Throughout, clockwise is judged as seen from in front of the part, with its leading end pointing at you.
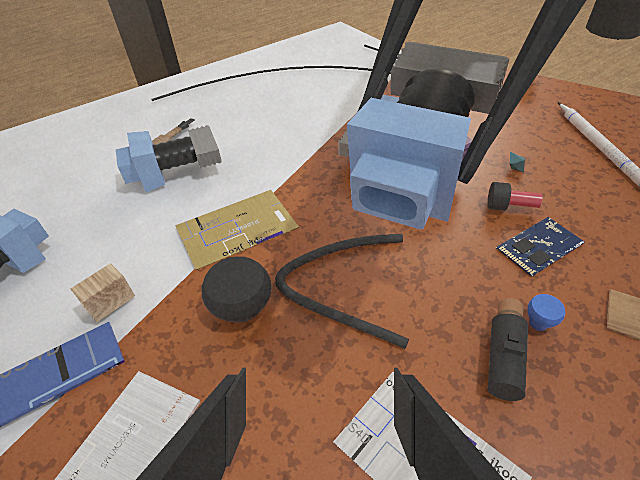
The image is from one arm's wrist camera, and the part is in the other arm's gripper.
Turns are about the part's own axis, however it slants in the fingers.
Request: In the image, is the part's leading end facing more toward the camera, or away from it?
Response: toward
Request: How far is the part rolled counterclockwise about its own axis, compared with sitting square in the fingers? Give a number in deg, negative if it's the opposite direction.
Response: 15
